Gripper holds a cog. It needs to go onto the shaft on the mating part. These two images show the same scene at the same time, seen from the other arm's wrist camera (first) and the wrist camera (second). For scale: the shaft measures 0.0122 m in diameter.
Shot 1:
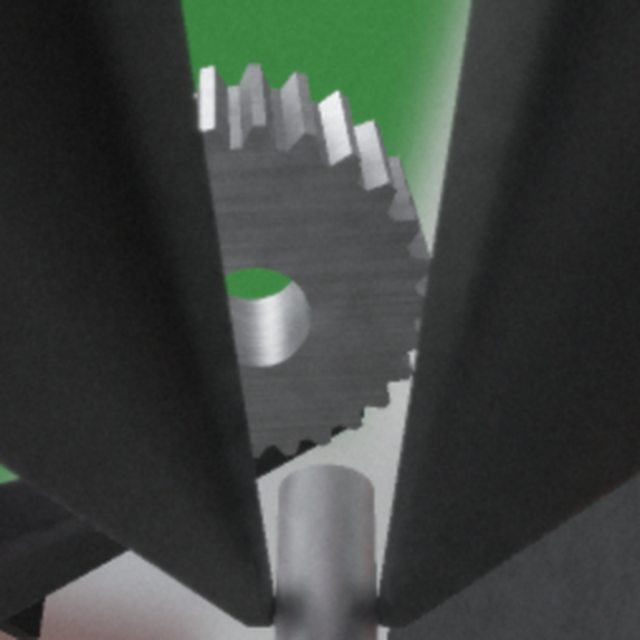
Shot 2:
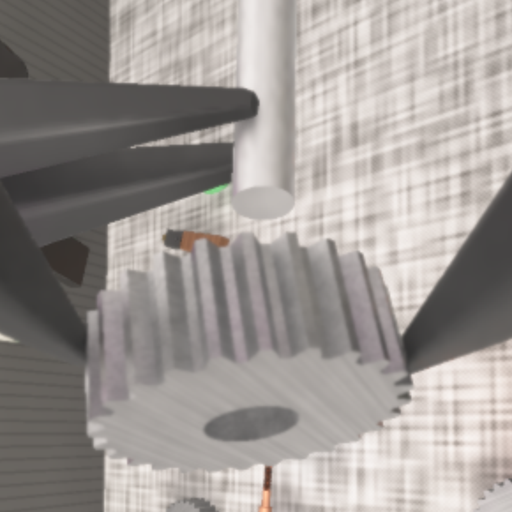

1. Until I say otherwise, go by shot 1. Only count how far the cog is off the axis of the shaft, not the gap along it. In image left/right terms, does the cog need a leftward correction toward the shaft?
No
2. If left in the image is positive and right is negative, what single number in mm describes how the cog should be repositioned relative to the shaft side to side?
-9.8 mm
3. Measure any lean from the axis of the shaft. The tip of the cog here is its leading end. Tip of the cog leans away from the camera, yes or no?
No
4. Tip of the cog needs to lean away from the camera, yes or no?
Yes
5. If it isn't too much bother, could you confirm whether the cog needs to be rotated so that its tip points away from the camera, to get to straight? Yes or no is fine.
Yes
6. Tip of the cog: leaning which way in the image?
Right
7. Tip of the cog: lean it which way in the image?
Left
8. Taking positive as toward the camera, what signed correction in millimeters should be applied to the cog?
+0.7 mm
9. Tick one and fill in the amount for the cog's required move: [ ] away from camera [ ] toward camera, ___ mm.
Toward camera, 0.7 mm
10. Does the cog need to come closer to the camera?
Yes.
